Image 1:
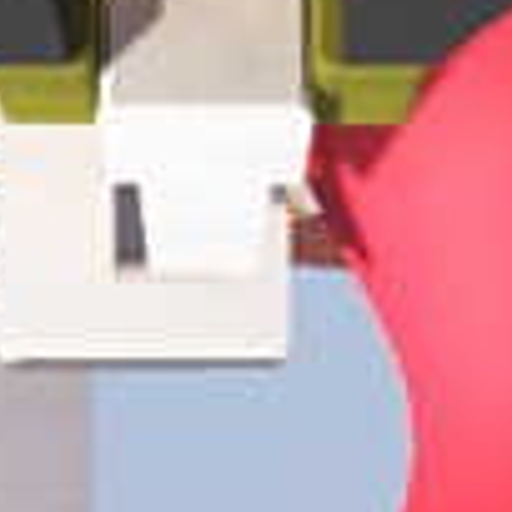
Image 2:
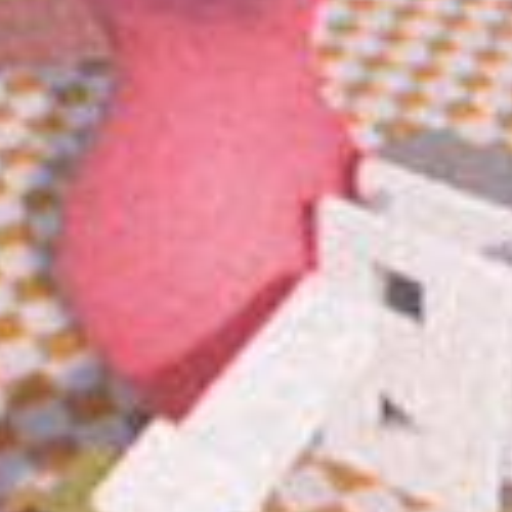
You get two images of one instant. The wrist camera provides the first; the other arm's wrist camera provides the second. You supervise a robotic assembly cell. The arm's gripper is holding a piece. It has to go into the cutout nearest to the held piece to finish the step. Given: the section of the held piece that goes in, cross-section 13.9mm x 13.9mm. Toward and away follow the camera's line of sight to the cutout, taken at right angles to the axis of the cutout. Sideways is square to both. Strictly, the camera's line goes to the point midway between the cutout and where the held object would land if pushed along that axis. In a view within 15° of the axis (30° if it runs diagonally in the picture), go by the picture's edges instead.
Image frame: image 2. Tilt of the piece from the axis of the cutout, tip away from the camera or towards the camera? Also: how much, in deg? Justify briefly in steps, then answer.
If it were straight, the piece would be seen about 52° from end-on
It's seen about 58° from end-on
Its rear end leans 58 - 52 = 6° away from the camera, so its tip points towards the camera
Answer: 6° towards
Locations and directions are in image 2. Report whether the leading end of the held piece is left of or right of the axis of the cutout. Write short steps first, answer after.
Tip at [345, 311], cutout at [392, 297]
Gap along the axis ≈ 8.7 mm
Pushed straight in, it lands at [369, 285]
Its miss has a component of 24.4 px left
Scale that way ≈ 5.13 px/mm
Offset = 24.4 / 5.13 = 4.8 mm
Answer: left
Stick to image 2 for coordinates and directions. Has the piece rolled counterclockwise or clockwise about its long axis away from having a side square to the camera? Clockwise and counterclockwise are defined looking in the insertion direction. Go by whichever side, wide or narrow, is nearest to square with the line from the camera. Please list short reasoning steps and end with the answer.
Across its tip, its midline runs from [315, 298] to [376, 324]
Square to the camera, that would run from [317, 288] to [373, 334]
So it's rolled about 28° counterclockwise
Answer: counterclockwise
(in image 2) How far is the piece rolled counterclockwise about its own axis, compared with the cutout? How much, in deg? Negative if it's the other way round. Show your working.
Across its tip, its midline runs from [315, 298] to [376, 324]
Matched to the cutout, that would run from [315, 298] to [376, 324]
So it's rolled about 0°
Answer: 0
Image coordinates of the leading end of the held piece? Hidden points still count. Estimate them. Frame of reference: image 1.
[204, 223]
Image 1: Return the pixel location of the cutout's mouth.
[166, 230]
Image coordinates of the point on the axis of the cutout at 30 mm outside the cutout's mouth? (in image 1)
[160, 184]
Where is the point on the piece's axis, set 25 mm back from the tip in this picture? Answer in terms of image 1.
[204, 155]
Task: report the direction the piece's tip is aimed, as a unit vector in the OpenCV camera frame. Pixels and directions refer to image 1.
[0.00, 0.27, 0.96]
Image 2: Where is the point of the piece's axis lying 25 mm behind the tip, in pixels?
[271, 403]
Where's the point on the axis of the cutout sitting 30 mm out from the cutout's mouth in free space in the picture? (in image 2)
[306, 392]
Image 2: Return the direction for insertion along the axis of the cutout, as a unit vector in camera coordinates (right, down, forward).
[0.48, -0.50, 0.72]
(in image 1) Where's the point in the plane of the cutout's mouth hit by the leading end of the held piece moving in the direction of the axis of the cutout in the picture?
[204, 234]
